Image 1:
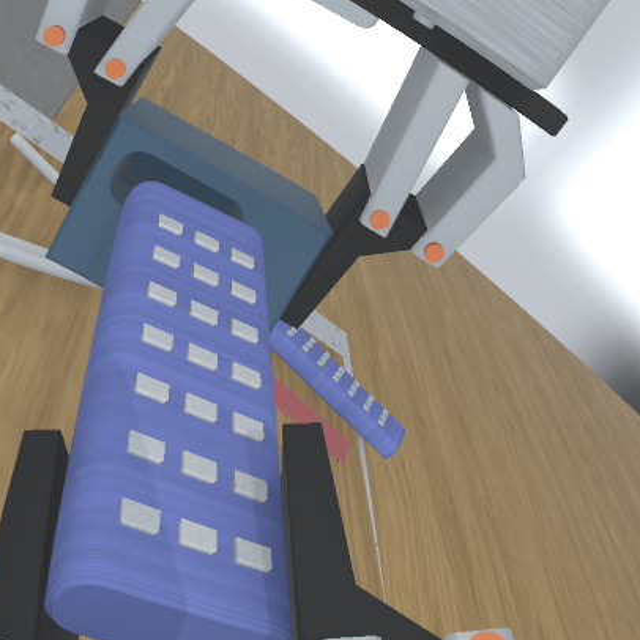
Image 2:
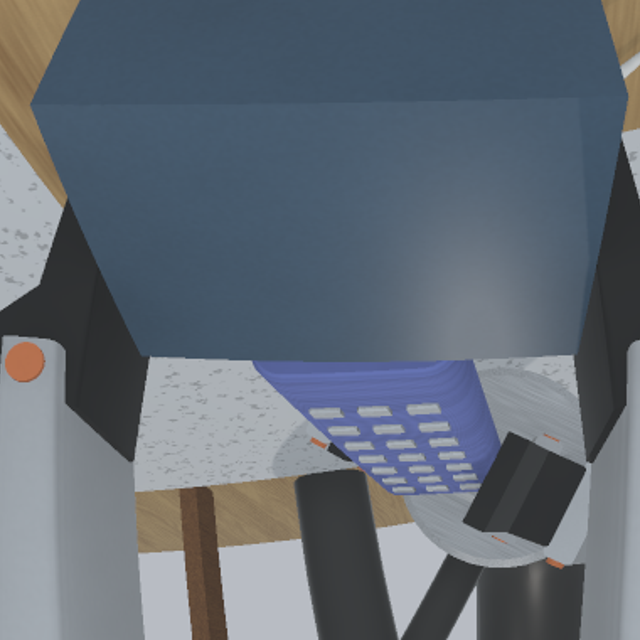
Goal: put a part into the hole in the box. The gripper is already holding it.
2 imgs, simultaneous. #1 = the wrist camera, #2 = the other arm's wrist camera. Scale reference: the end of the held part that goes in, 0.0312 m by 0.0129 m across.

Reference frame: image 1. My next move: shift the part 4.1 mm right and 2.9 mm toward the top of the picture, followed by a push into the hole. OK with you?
Not yet. That move goes the wrong way. Swing the part's tail end 14.6 degrees toward the top of the picture, pivoting on its tip. Shift the part 4.1 mm left and 2.9 mm toward the top of the picture. Then push it straight in.

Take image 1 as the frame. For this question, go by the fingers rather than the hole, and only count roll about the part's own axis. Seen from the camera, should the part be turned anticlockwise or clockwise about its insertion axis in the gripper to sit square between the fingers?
Anticlockwise

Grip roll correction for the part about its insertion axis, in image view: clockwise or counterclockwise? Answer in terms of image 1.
counterclockwise
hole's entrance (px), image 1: (176, 202)
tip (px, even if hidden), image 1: (193, 226)
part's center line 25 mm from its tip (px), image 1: (188, 290)
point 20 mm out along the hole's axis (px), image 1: (170, 223)
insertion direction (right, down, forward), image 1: [-0.06, -0.39, 0.92]
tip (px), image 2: (351, 336)
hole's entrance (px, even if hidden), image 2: (307, 294)
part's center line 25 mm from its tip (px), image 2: (384, 385)
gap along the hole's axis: 11.2 mm
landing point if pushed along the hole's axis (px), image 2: (344, 291)
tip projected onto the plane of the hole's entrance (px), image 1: (195, 214)

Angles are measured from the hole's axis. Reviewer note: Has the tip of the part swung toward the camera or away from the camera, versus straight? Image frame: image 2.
The tip has swung 10.8° toward the camera.

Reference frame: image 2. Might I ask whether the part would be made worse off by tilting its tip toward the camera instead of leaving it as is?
Yes
